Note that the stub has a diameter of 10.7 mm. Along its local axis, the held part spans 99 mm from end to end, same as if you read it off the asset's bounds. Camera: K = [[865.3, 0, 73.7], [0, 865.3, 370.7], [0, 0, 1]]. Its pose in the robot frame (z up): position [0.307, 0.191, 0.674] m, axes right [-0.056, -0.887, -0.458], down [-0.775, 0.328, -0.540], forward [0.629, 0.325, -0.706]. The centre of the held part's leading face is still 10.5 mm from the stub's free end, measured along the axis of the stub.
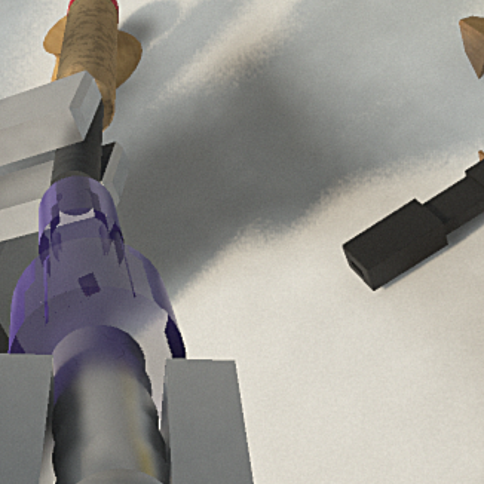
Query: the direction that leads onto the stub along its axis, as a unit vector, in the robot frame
[0.97, 0.00, -0.23]
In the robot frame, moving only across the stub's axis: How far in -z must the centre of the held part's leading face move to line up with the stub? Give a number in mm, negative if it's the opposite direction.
0.4
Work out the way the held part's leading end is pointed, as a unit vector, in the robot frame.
[0.93, 0.16, -0.34]
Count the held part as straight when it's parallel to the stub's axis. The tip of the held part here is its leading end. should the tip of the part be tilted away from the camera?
no
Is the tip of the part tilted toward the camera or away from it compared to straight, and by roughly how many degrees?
Away from the camera, 11°
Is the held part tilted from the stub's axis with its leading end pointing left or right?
left
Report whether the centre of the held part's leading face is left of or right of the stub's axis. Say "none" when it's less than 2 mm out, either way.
none
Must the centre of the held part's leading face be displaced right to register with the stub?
no
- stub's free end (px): [74, 193]
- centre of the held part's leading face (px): [76, 213]
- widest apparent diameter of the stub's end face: 50 px
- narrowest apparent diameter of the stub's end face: 45 px
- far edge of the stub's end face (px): [71, 215]
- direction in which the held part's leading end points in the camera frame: [-0.04, -0.48, 0.88]
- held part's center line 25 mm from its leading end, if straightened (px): [70, 280]
